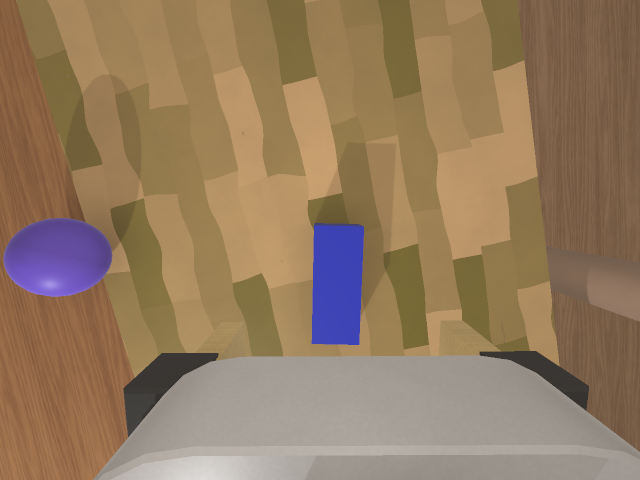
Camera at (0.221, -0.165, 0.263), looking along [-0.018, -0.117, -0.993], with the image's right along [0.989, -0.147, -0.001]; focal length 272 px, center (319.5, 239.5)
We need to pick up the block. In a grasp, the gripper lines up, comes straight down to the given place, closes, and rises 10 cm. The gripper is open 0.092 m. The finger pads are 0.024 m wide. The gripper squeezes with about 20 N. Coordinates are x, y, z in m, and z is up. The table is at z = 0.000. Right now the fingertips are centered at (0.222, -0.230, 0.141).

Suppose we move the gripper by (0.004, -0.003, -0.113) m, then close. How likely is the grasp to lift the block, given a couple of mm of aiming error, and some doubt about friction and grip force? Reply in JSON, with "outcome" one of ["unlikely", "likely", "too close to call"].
{"outcome": "likely"}
